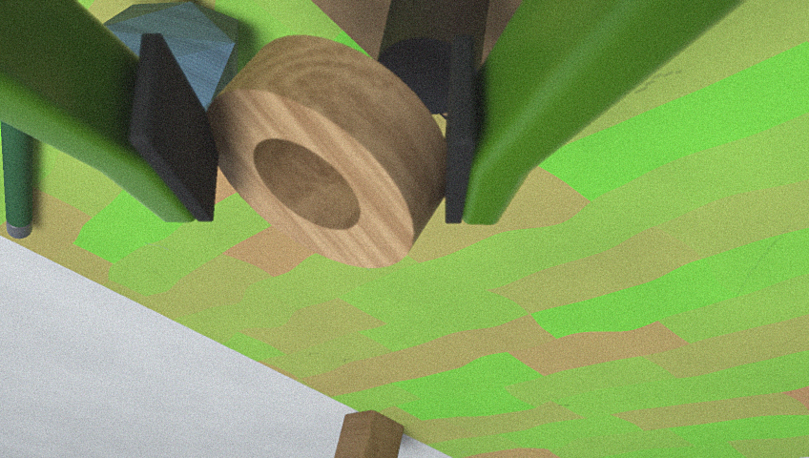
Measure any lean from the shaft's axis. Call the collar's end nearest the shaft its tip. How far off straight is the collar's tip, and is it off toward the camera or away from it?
3.7°, toward the camera
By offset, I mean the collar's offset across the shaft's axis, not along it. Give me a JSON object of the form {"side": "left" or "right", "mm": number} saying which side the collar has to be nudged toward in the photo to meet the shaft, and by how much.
{"side": "right", "mm": 9}
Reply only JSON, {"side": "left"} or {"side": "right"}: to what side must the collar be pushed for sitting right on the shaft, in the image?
{"side": "right"}
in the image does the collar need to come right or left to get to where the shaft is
right
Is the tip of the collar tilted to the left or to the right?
The tip is tilted to the right.
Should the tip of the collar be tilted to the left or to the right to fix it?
The tip should be tilted to the left.
